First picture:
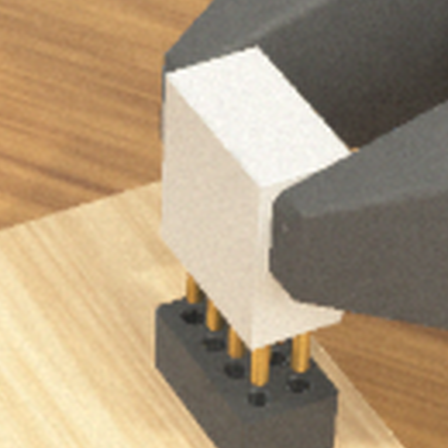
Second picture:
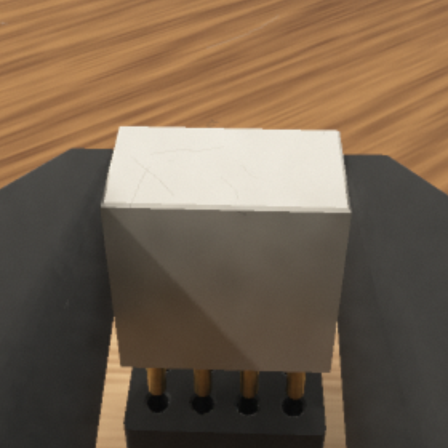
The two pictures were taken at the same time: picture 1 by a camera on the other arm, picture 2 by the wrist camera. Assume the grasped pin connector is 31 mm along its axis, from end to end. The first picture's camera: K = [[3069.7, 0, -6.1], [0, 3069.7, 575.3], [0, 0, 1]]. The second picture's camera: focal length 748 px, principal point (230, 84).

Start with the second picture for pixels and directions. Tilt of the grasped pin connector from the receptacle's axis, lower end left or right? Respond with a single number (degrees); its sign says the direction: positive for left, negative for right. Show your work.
Lower end at (226, 369)
30 mm back along its center line: (227, 168)
If it were straight, that would be at (227, 168)
The difference has a component of 0.2 px left
At about 10.99 px/mm, that's 0.2 / 10.99 = 0.0 mm
Its upper end leans asin(0.0 / 30) = 0° that way
=> 0
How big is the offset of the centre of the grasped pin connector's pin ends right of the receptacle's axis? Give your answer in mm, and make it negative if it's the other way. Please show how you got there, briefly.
Lower end at (226, 369), receptacle at (226, 382)
Gap along the axis ≈ 2.6 mm
Pushed straight in, it lands at (226, 382)
Its miss has a component of 0.6 px right
Scale that way ≈ 8.64 px/mm
Offset = 0.6 / 8.64 = 0.1 mm
=> 0.1
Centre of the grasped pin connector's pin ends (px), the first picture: (246, 331)
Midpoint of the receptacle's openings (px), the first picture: (246, 349)
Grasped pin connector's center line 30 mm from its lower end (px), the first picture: (258, 117)
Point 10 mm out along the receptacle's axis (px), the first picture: (249, 281)
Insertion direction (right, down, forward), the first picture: [0.02, 0.69, 0.72]
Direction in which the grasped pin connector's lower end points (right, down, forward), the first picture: [0.02, 0.69, 0.72]
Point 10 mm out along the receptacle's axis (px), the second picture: (226, 327)
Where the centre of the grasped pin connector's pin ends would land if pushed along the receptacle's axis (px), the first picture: (245, 349)
